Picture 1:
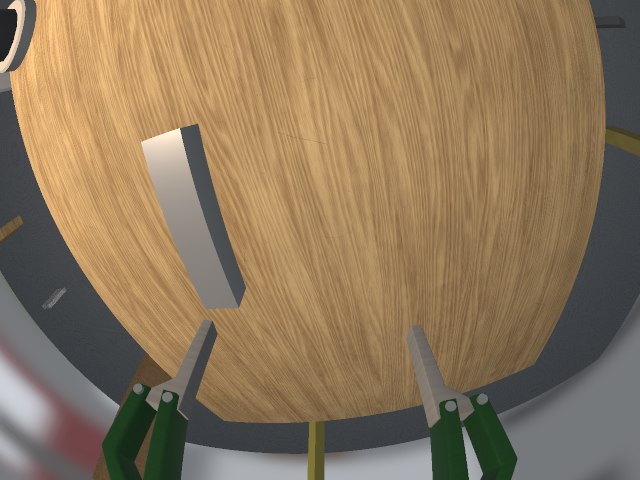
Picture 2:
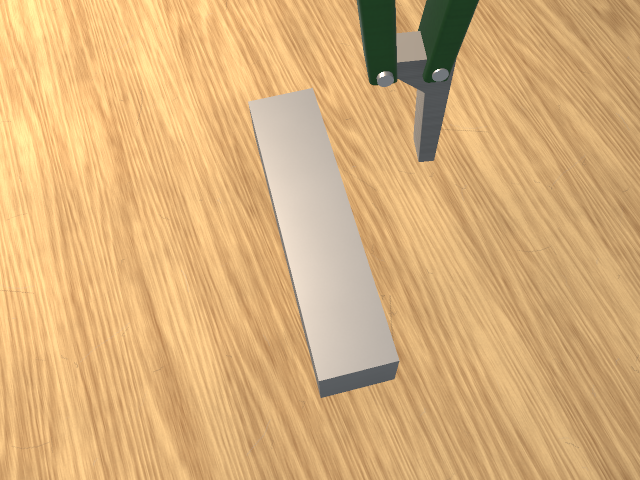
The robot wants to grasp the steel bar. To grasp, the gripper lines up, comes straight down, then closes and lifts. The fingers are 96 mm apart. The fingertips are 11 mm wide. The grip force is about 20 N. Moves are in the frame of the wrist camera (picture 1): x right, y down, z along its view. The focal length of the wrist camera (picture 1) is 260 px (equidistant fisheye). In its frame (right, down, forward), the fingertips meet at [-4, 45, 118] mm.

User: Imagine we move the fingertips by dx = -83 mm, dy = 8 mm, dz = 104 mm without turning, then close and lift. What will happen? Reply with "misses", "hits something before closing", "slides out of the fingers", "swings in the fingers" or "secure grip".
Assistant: slides out of the fingers

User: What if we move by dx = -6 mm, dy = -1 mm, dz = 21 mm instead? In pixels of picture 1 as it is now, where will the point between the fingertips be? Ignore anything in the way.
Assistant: [300, 318]

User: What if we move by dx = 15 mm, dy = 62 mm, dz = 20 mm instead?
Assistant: [337, 411]
